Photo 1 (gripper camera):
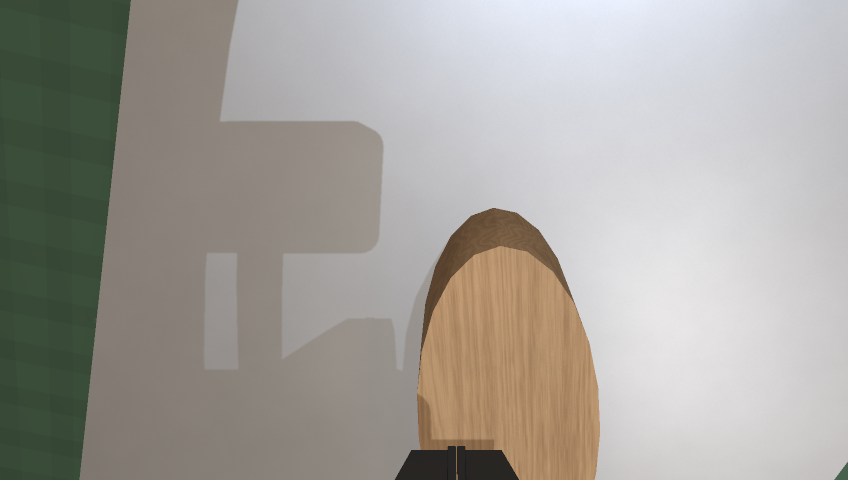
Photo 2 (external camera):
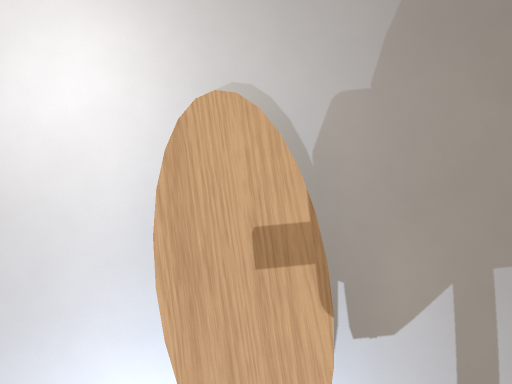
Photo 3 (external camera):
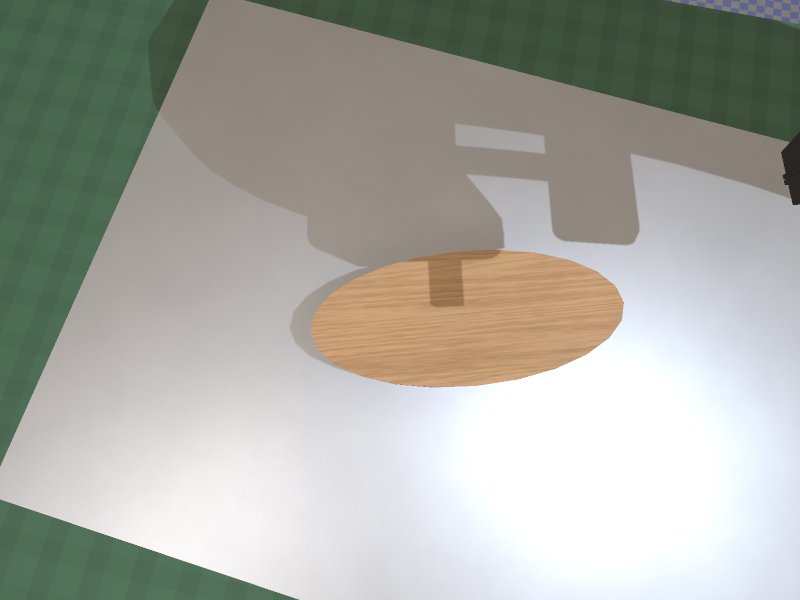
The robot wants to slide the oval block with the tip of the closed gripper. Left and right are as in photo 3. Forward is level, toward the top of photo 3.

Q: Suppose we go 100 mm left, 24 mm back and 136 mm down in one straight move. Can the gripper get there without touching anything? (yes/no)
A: no
